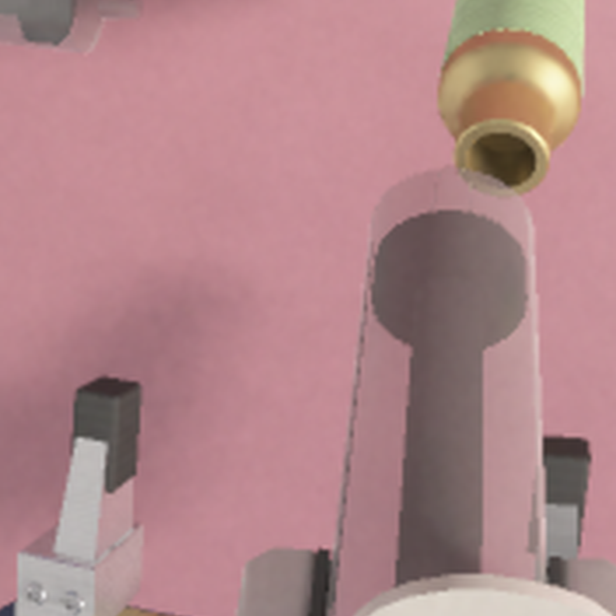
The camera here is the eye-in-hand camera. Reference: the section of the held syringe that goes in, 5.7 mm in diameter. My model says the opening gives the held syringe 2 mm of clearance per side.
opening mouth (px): (501, 160)
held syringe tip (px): (453, 178)
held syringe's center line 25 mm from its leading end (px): (448, 305)
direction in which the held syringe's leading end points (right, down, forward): [0.06, -0.51, 0.86]
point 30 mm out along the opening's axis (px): (481, 312)
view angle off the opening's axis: 37 deg

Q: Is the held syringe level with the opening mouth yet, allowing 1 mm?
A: yes
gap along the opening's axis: 1 mm
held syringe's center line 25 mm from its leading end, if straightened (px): (430, 302)
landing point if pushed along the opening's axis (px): (453, 175)
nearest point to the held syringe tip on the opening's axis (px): (500, 164)

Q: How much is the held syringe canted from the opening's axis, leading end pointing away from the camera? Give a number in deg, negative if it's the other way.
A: 0

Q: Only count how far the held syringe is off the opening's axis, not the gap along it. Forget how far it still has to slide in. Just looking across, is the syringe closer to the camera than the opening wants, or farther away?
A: farther away

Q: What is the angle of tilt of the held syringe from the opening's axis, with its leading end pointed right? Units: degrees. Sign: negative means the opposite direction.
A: -5

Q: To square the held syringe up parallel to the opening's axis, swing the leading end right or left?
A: right
